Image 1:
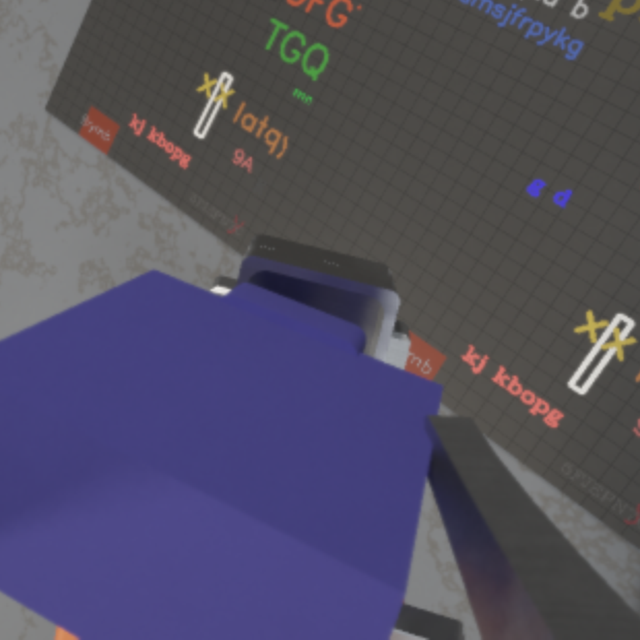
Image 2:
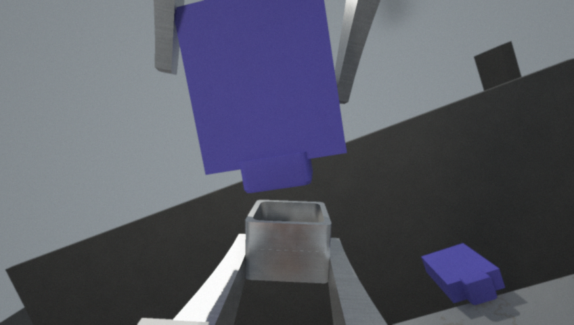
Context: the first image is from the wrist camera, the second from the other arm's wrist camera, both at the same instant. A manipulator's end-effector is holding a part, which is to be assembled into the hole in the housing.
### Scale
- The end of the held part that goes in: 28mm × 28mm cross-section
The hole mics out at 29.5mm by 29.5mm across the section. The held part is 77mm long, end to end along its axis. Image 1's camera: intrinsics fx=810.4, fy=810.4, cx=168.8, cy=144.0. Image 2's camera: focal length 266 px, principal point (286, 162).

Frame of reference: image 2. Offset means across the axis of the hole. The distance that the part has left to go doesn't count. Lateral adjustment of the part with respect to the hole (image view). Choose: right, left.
Right
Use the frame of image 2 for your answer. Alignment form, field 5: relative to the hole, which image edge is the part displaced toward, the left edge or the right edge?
Left edge
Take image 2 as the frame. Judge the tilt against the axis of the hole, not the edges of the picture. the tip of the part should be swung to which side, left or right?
left
